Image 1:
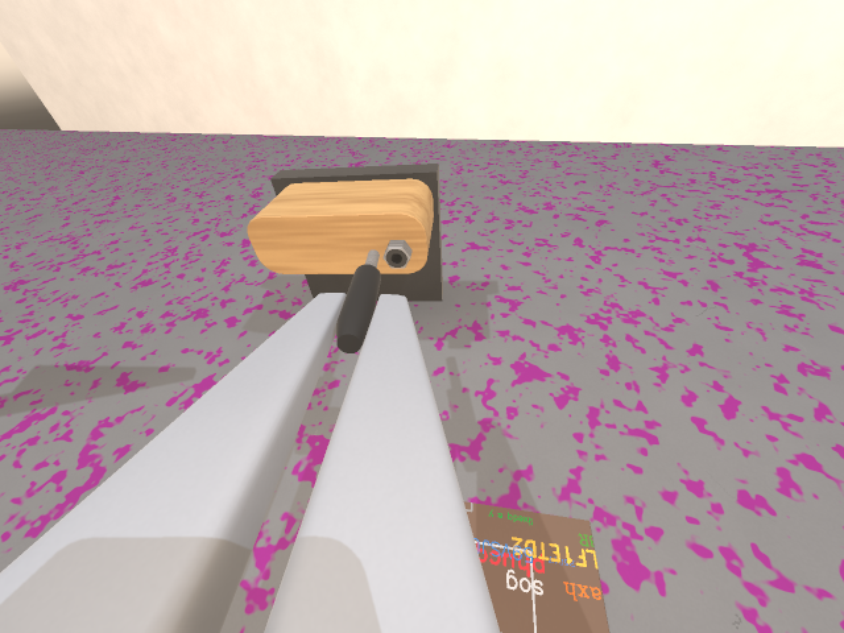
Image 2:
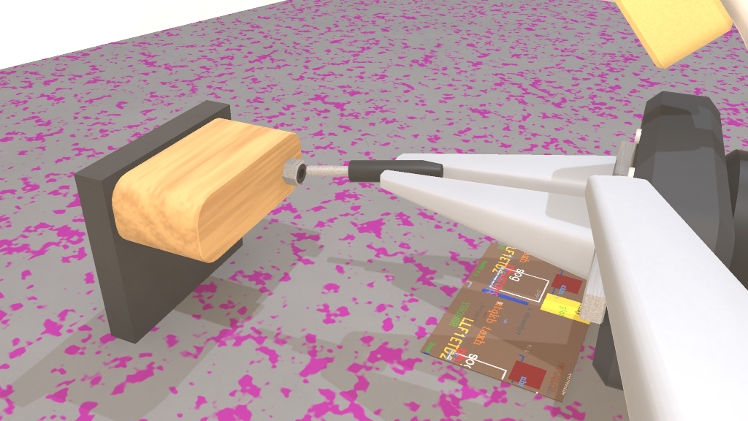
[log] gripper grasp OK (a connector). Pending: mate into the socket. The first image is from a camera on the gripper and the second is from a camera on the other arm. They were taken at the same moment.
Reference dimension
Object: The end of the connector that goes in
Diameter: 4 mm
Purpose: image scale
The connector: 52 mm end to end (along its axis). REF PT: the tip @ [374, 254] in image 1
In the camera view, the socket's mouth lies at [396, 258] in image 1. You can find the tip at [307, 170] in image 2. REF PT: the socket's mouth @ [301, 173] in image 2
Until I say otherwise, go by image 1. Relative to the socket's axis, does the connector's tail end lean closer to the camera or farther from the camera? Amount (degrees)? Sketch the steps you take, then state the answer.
If it were straight, the connector would be seen about 34° from end-on
It's seen about 23° from end-on
Its tail end leans 34 - 23 = 11° closer to the camera, so its tip points farther from the camera
Answer: 11 degrees closer
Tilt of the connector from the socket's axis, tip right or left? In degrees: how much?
3 degrees left
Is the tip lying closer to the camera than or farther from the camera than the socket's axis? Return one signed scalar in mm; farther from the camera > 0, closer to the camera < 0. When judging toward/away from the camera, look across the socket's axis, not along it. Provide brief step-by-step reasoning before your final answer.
Image 1: tip at [374, 254], socket at [396, 258]
Image 2: tip at [307, 170], socket at [301, 173]
Let g be the gap along the axis, d the offset away from image 1's camera, and s the offset to the right in image 1
s ≈ -8.1 mm
In image 1 it looks 0.9 mm out along the axis: 0.55 g + 0.84 d + 0.05 s = 0.9
In image 2 it looks 1.8 mm out along the axis: 0.9 g + 0.05 d + 0.43 s = 1.8
Solving: g = 6.0 mm, d = -2.4 mm
Answer: -2.4
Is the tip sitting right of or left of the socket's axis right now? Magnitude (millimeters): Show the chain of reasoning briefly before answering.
Tip at [374, 254], socket at [396, 258]
Gap along the axis ≈ 6.0 mm
Pushed straight in, it lands at [377, 245]
Its miss has a component of 22.3 px left
Scale that way ≈ 2.74 px/mm
Offset = 22.3 / 2.74 = 8.1 mm
Answer: 8.1 mm left
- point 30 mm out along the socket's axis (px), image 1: [381, 310]
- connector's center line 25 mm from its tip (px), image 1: [364, 287]
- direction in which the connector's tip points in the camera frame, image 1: [-0.02, -0.54, 0.84]
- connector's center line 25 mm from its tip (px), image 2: [369, 171]
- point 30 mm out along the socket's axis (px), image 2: [371, 188]
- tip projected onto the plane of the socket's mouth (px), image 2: [293, 167]
